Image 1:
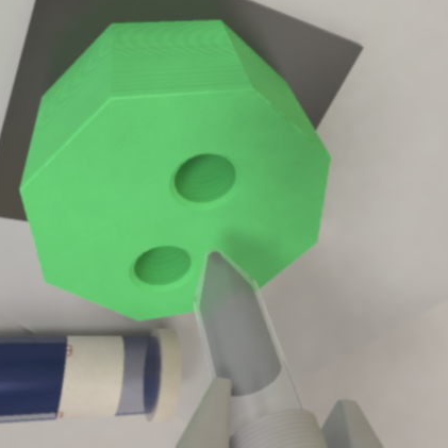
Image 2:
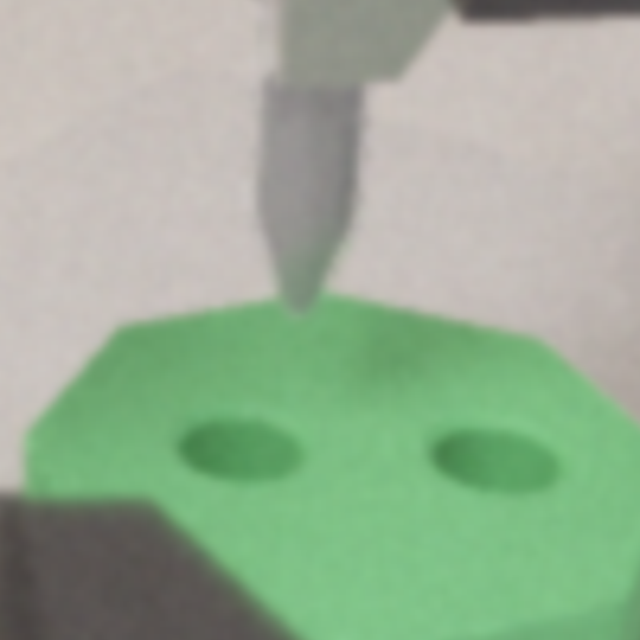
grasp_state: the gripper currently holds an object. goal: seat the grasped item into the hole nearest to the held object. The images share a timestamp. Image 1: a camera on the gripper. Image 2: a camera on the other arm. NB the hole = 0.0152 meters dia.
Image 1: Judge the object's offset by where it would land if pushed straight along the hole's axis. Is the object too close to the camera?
No.
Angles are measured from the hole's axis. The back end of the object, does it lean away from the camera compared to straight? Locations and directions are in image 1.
Yes
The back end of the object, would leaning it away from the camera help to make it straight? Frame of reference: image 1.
No
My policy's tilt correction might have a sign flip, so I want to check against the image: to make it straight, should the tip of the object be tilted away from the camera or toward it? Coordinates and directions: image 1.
The tip should be tilted away from the camera.
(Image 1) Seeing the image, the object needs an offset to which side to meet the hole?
The right
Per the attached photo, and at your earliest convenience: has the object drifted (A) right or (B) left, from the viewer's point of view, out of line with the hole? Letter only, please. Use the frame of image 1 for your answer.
B
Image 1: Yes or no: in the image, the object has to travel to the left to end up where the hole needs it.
No
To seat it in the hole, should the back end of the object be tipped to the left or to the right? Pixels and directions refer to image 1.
left
